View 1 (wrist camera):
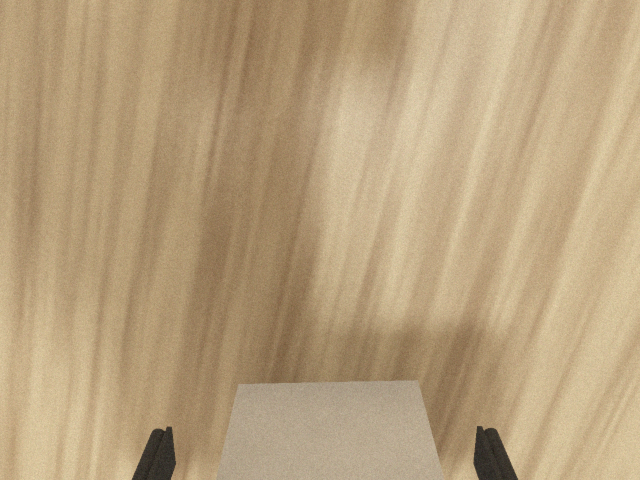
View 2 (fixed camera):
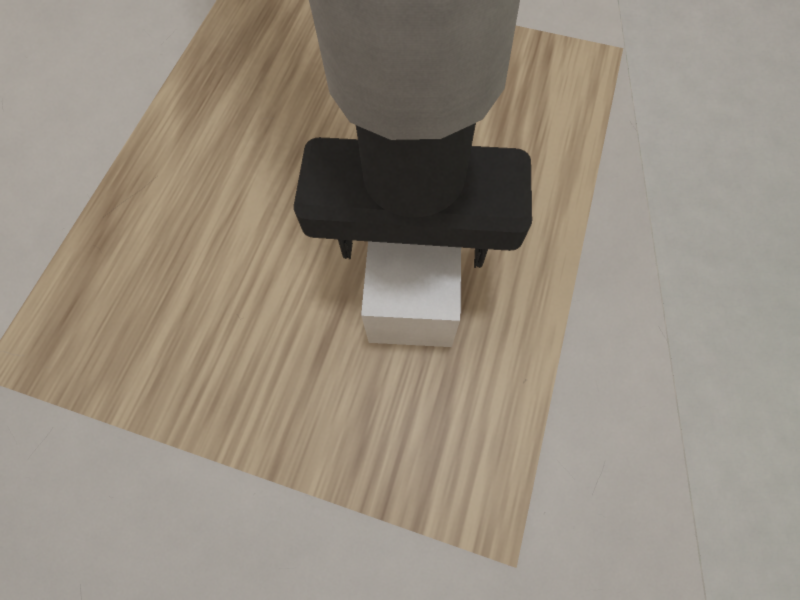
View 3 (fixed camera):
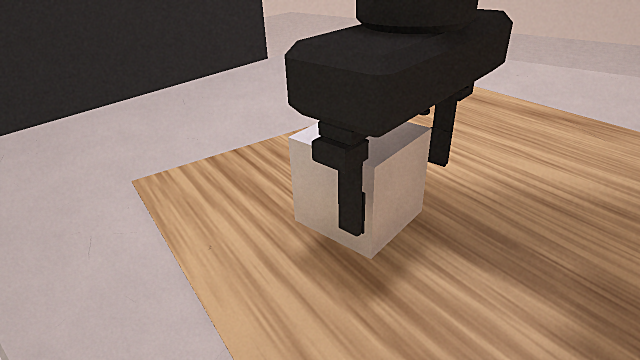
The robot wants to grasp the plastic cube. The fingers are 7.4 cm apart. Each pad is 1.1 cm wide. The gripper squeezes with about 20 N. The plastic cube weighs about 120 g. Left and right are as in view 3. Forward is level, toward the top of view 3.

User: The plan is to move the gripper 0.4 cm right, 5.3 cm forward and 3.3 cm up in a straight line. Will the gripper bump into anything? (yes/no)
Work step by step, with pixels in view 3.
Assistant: Path of the gripper's tip: [399, 192] to [395, 92]
Height above the table: 2.4 cm to 5.8 cm
After 1.6 cm, a finger hits the plastic cube at [344, 156].
Answer: yes
